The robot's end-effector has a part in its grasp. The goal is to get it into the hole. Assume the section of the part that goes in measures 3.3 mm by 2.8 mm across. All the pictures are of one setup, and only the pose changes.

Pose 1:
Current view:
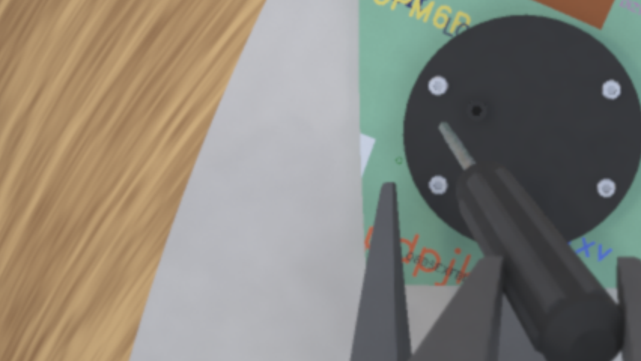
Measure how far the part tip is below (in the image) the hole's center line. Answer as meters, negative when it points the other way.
0.000

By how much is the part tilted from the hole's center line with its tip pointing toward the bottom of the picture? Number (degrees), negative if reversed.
-5.7

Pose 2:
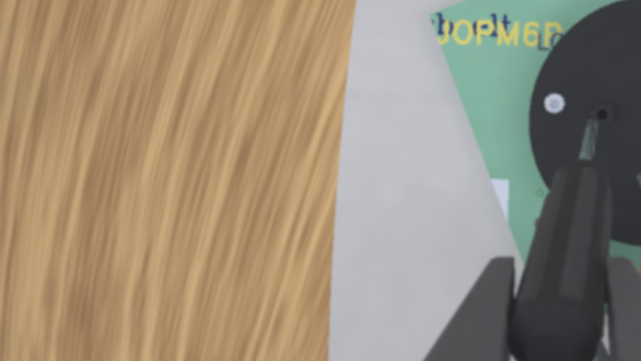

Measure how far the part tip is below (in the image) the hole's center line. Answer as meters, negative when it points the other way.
0.001

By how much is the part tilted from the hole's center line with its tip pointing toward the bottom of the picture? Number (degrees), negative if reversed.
-7.1

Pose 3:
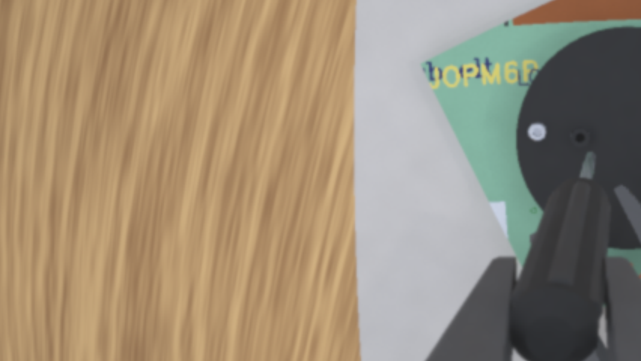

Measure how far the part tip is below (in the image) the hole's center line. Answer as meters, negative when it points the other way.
-0.001

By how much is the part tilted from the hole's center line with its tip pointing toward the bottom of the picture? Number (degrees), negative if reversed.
-1.1

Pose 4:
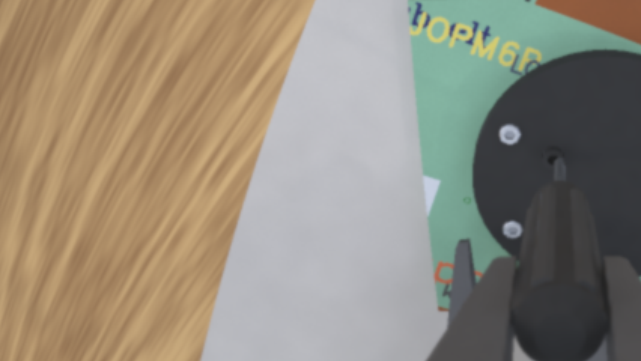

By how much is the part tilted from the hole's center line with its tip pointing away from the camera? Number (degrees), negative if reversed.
16.7

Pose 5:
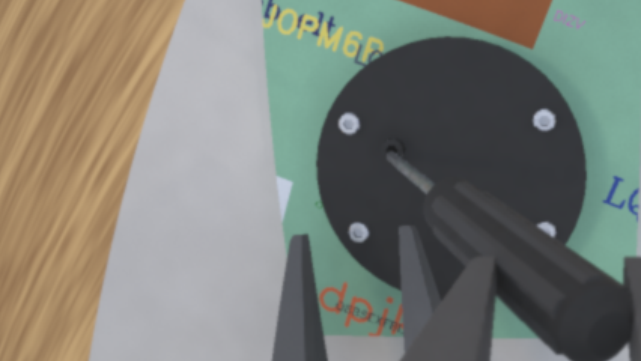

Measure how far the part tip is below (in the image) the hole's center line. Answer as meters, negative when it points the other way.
0.001

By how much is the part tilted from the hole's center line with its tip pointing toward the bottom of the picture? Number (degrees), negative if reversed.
0.2

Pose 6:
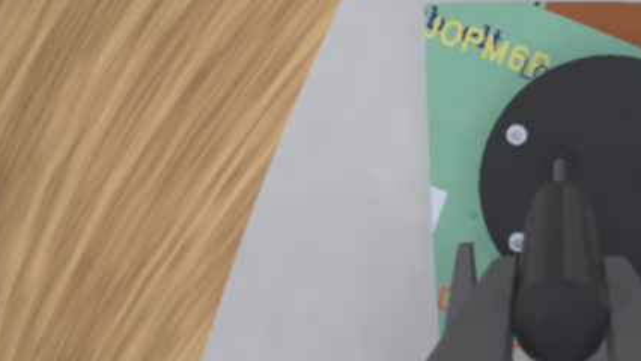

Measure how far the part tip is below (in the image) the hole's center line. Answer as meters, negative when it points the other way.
0.000

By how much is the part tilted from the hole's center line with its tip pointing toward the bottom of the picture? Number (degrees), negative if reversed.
0.0

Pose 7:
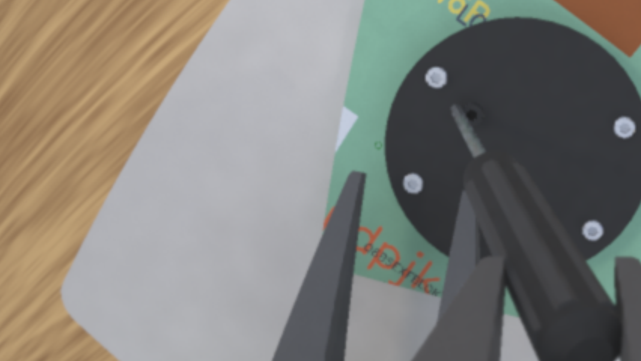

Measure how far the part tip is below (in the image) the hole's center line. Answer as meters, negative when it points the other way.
-0.002

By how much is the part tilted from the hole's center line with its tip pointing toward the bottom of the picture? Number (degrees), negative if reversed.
-5.7

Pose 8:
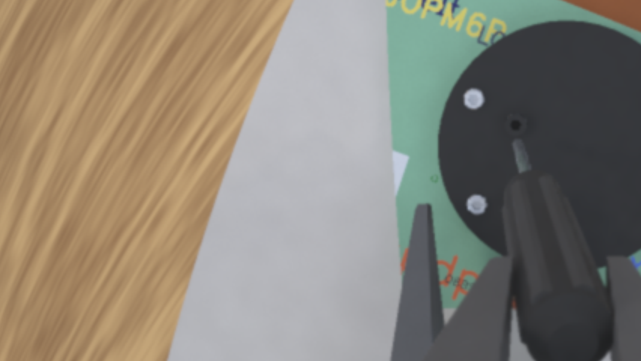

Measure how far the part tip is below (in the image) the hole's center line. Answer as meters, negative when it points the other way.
0.004

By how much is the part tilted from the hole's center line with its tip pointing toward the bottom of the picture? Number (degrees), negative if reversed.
-1.8
